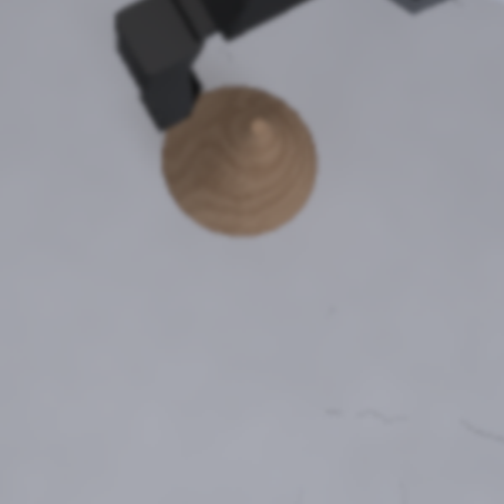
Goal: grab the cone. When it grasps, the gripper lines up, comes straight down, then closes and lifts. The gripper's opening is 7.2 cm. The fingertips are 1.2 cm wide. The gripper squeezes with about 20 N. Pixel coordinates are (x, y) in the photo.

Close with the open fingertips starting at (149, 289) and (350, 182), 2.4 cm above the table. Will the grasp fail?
Yes.
